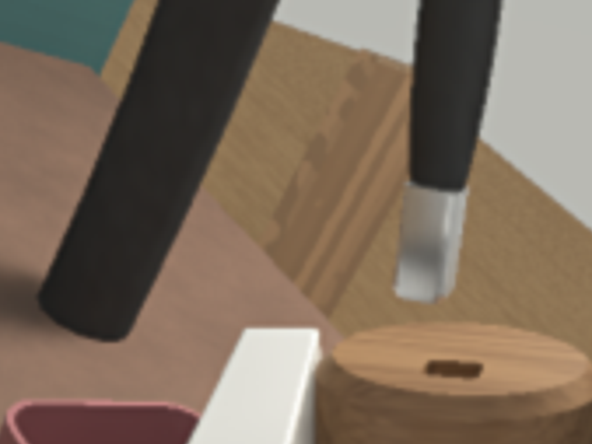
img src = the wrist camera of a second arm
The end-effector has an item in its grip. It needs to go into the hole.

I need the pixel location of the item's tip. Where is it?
(422, 296)
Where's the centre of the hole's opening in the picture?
(453, 368)
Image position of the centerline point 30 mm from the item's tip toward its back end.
(456, 35)
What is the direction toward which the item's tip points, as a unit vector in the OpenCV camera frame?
[-0.14, 0.95, 0.28]
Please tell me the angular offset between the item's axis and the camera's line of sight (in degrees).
76°
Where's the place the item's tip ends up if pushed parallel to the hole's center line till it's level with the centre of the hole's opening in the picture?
(419, 379)
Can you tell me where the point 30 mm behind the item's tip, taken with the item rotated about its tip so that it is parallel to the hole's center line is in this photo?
(431, 33)
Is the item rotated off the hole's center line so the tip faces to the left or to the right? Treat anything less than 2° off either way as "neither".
left
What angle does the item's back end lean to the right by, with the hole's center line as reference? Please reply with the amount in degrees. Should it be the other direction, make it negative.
5
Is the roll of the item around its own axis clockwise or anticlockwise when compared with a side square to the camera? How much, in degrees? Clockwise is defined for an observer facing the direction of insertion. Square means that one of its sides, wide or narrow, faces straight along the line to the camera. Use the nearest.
Can't tell exactly from this view: somewhere between 22° clockwise and 9° anticlockwise. I'd look again from closer, or from another side.
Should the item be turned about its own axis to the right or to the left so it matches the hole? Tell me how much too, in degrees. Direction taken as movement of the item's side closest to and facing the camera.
Unclear from this view: somewhere between 9° left and 22° right. I'd look again from closer, or from another side.
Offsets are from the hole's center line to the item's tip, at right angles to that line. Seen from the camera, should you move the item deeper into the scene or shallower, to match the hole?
Deeper
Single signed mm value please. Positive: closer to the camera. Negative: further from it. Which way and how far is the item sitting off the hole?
4.7
